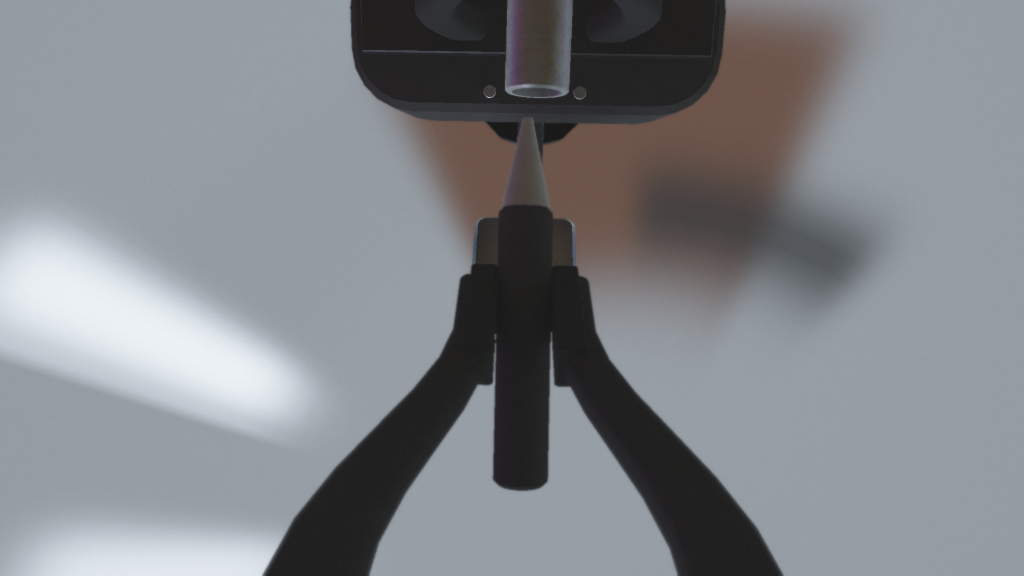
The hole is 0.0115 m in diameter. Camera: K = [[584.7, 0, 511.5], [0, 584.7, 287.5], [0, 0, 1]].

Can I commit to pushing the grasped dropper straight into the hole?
Not yet. Swing the grasped dropper's rear end 11 degrees farther from the camera, pivoting on its tip. Move the grasped dropper 1.8 mm right and 4.0 mm farther from the camera. Then guide it straight in.
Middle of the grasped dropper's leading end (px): (527, 118)
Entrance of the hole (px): (536, 92)
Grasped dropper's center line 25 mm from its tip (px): (525, 230)
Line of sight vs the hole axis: 80 degrees
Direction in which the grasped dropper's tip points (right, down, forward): [0.02, -1.00, 0.04]
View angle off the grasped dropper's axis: 72 degrees
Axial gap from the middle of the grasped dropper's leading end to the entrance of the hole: 6.3 mm
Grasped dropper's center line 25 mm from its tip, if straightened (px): (523, 231)
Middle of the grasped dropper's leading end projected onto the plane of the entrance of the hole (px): (528, 88)
